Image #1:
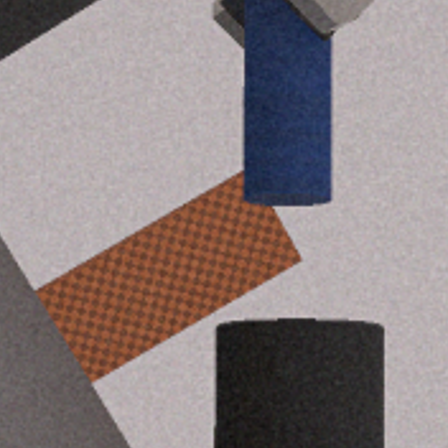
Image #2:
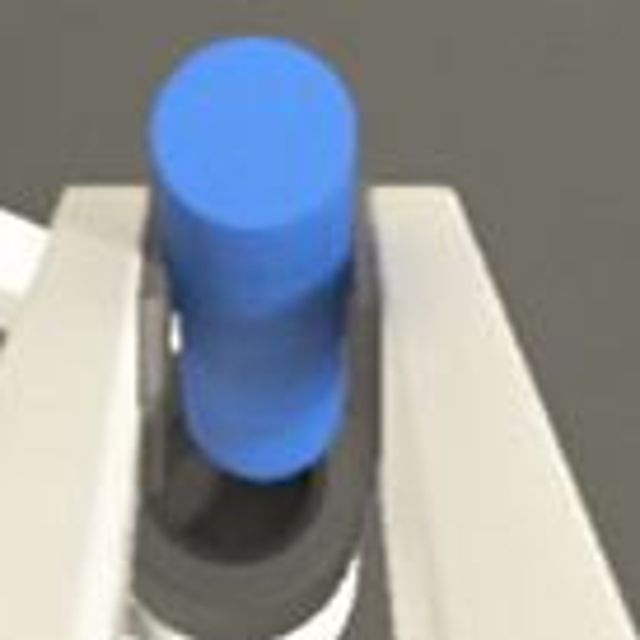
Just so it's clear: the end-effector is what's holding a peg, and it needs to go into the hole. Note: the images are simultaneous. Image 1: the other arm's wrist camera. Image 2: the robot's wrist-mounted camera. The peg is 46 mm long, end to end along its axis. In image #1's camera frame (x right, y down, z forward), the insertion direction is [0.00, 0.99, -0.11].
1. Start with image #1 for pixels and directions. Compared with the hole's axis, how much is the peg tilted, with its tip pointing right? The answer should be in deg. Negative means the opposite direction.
0
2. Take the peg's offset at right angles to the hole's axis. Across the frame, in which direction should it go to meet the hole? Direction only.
right
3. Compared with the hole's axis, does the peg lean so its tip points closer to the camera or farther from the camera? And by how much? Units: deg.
1° farther
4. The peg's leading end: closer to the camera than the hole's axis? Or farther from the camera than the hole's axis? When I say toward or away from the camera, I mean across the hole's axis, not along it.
Farther
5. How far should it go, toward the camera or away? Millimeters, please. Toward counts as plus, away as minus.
+1.6 mm
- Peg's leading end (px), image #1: [287, 200]
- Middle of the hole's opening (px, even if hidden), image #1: [299, 325]
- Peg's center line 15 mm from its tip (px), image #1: [288, 70]
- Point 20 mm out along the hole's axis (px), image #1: [300, 147]
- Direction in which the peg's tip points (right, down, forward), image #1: [-0.01, 0.99, -0.10]
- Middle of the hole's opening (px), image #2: [232, 468]
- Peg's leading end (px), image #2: [262, 400]
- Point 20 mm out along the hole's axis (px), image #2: [229, 383]
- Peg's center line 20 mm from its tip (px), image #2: [259, 301]
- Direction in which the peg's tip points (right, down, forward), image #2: [0.05, 0.50, 0.86]
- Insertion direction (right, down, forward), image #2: [0.04, 0.50, 0.86]
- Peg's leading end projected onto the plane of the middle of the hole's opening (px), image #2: [262, 459]
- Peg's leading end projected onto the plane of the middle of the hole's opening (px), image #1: [286, 326]
